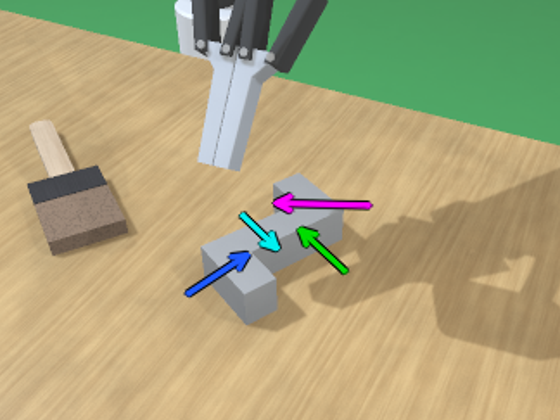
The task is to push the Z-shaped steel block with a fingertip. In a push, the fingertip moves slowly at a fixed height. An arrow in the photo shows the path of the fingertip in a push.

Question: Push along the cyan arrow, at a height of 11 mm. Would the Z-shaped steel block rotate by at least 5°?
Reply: No.
